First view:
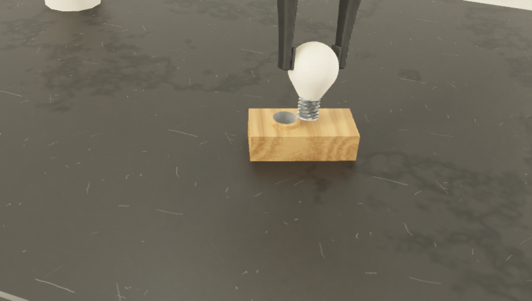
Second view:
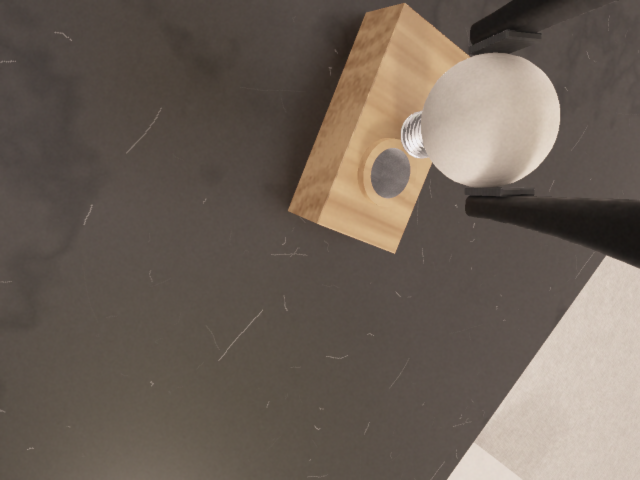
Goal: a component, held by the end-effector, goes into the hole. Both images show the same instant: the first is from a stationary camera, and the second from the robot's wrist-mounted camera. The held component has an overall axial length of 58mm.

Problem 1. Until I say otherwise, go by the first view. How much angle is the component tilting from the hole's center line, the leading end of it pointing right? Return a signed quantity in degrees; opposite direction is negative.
-1
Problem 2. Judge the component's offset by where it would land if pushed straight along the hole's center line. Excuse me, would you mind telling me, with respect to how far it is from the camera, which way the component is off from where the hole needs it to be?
Too near the camera
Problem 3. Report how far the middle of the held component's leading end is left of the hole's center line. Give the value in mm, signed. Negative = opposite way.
-17.2
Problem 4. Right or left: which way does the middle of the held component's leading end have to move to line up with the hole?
Left
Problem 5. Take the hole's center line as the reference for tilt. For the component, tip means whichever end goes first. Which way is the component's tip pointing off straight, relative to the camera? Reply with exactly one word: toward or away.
toward
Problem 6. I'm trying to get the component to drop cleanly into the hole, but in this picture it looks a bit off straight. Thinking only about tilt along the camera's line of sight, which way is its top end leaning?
Away from the camera
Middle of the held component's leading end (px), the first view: [307, 117]
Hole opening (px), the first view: [285, 117]
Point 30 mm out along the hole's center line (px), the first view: [287, 83]
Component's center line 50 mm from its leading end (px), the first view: [314, 52]
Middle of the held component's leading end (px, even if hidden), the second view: [419, 135]
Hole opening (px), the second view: [391, 173]
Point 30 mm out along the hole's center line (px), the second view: [450, 185]
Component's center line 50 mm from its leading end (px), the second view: [513, 117]
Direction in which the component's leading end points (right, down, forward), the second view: [-0.31, -0.11, 0.95]
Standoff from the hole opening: 2.2 mm
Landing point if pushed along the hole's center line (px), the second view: [415, 135]
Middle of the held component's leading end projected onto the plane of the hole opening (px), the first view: [307, 120]
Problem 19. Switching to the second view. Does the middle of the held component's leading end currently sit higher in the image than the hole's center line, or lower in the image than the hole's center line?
Higher
